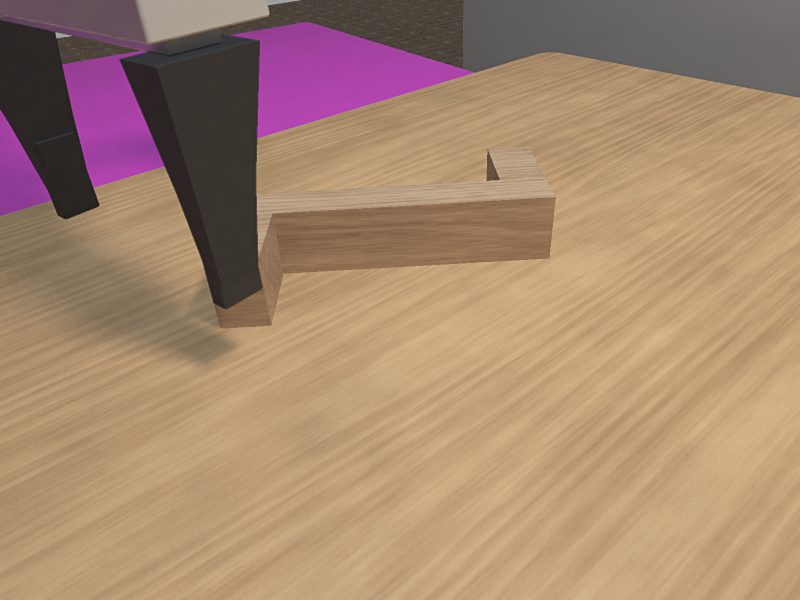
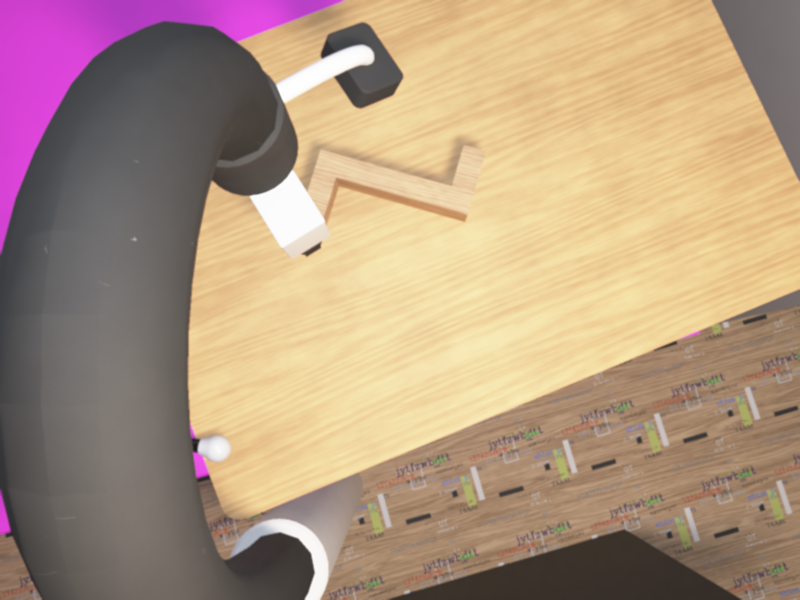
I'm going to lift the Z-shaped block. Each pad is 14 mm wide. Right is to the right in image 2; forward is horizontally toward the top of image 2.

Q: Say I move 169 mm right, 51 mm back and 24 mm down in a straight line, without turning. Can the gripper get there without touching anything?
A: No
